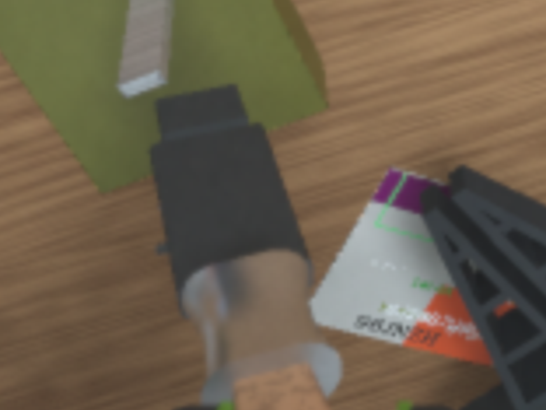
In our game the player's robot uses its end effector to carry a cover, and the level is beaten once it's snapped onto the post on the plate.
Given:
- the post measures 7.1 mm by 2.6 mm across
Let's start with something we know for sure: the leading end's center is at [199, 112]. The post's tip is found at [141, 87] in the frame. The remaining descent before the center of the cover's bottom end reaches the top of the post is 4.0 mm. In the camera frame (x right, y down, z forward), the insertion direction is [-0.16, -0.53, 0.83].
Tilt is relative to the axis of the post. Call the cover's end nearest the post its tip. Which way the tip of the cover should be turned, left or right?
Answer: It should be turned to the right.

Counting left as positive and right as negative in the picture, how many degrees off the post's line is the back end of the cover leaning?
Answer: -9°

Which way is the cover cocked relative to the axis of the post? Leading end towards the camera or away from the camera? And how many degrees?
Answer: 5 degrees away

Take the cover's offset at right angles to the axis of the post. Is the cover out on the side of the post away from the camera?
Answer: Yes

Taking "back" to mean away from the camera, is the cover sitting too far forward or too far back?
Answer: too far back

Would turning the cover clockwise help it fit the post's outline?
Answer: No.

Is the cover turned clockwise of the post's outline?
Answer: Yes.

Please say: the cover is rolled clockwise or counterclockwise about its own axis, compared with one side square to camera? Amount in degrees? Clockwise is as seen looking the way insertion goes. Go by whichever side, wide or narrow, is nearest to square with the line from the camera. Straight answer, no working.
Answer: 5 degrees clockwise
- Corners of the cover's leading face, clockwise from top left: [153, 98], [236, 82], [242, 126], [161, 142]
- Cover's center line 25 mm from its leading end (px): [225, 207]
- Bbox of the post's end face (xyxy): [123, 77, 160, 97]
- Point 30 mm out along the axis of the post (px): [126, 216]
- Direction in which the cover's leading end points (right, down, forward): [-0.33, -0.46, 0.82]
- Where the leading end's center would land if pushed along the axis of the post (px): [199, 97]
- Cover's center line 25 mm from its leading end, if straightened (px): [194, 220]
